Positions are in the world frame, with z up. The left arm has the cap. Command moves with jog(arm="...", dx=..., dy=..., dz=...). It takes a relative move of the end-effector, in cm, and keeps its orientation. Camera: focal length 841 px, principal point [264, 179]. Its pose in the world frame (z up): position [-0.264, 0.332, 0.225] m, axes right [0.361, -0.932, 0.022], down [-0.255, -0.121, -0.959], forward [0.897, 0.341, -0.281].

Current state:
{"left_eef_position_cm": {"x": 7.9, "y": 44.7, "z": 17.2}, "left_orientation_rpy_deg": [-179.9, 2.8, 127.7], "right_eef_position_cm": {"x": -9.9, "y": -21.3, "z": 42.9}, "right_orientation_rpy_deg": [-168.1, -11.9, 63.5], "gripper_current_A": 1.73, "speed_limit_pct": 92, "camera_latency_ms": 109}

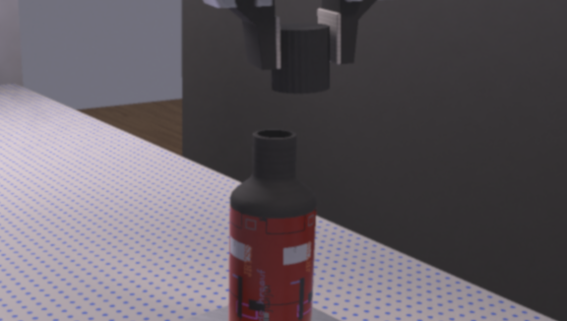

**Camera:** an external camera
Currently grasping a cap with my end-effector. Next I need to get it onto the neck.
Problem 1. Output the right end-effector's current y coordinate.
-21.3
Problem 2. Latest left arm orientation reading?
[-179.9, 2.8, 127.7]
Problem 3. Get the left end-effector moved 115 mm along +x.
jog(arm="left", dx=11.5, dy=0.0, dz=0.0)
